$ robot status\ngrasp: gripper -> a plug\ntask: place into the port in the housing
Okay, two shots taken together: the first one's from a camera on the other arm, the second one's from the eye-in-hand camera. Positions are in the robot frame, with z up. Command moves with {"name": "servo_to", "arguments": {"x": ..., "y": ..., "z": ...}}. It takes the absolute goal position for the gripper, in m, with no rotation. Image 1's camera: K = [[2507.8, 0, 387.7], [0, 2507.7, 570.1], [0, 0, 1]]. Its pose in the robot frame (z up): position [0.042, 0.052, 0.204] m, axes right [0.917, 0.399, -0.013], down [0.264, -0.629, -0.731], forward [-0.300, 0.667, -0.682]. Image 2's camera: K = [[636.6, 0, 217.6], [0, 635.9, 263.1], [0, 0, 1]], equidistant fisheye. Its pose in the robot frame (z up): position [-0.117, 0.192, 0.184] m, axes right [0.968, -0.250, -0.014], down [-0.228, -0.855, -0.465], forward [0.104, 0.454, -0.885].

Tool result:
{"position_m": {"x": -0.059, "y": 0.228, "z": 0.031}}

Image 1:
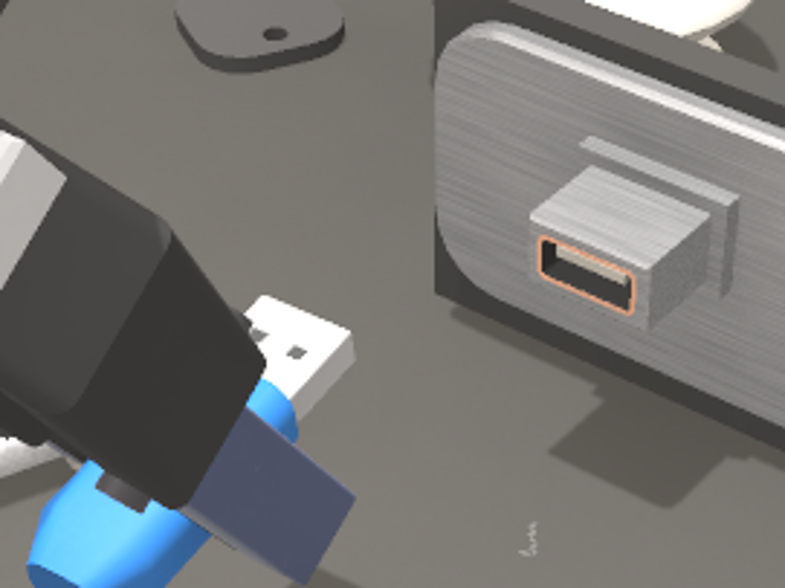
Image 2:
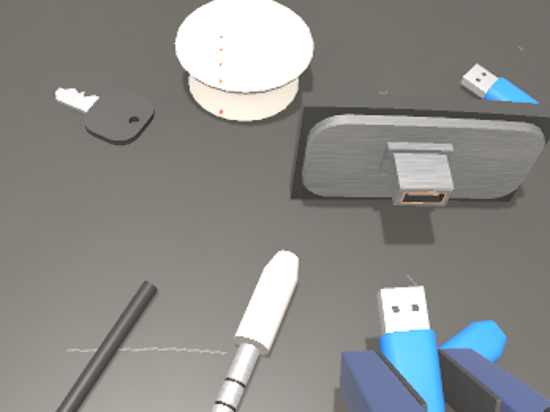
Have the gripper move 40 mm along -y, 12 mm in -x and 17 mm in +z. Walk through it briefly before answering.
Now at {"x": -0.059, "y": 0.228, "z": 0.031}
Move by {"x": -0.012, "y": -0.040, "z": 0.017}
x: -0.059 - 0.012 = -0.071
y: 0.228 - 0.040 = 0.188
z: 0.031 + 0.017 = 0.048
Final answer: {"name": "servo_to", "arguments": {"x": -0.071, "y": 0.188, "z": 0.048}}
